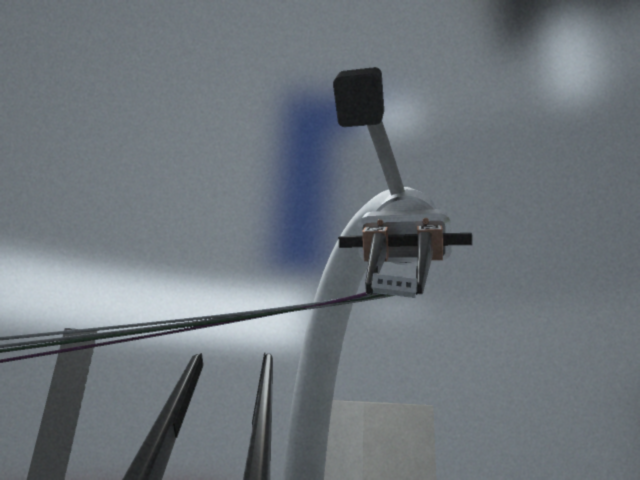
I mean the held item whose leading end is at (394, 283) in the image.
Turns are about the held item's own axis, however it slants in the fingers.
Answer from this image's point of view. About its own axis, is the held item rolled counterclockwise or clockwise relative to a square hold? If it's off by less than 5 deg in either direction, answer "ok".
Clockwise
